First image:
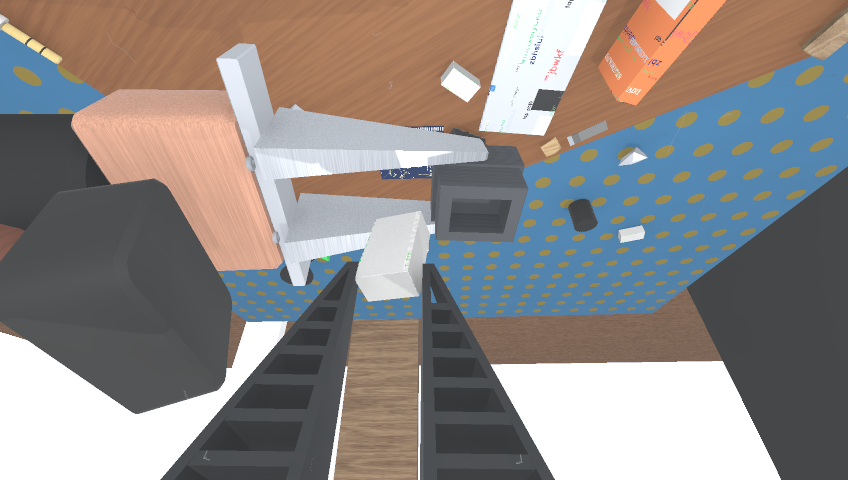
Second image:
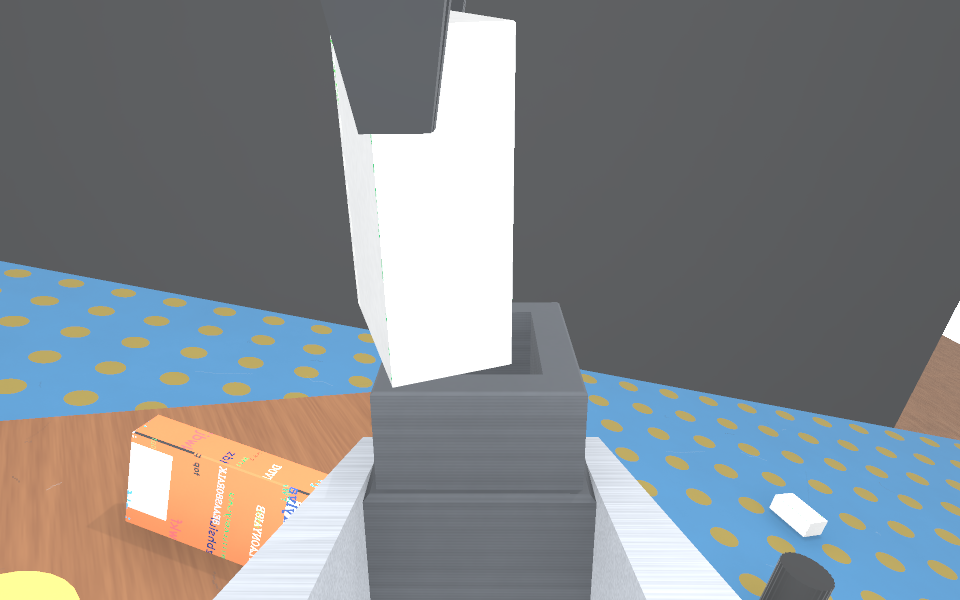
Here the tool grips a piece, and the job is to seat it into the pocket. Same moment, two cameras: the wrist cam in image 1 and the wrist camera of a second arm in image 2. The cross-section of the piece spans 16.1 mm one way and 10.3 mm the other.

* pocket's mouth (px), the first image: (479, 216)
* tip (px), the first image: (403, 226)
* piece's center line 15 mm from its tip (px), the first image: (394, 257)
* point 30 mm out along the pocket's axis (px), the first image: (491, 275)
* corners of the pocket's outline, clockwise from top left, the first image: (452, 198), (512, 200), (503, 233), (448, 231)
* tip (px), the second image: (428, 331)
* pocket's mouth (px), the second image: (479, 339)
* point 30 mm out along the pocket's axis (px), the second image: (477, 118)
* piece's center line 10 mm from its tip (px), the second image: (422, 230)
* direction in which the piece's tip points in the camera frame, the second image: [0.02, 0.89, 0.45]
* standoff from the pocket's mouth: 12.9 mm
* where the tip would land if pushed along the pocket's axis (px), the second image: (432, 451)
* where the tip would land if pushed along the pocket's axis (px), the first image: (404, 204)
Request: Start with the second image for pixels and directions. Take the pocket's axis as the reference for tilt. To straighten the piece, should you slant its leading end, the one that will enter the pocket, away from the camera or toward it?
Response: toward
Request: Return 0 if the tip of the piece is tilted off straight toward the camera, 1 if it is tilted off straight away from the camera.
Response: 1
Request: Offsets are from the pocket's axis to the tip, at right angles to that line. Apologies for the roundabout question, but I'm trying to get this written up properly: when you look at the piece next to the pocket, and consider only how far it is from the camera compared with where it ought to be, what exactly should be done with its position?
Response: Move it farther from the camera
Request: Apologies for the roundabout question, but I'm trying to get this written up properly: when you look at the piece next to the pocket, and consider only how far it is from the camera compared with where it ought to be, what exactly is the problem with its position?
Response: It's too close to the camera
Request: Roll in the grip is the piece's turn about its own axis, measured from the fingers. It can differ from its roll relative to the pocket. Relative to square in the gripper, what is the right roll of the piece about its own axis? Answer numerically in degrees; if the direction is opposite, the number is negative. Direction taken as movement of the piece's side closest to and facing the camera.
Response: 19.7
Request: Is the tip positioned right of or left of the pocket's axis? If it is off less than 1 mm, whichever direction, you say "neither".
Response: left
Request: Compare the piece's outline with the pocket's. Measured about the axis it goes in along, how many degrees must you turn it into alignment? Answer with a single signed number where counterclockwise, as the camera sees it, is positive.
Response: -19.7 degrees
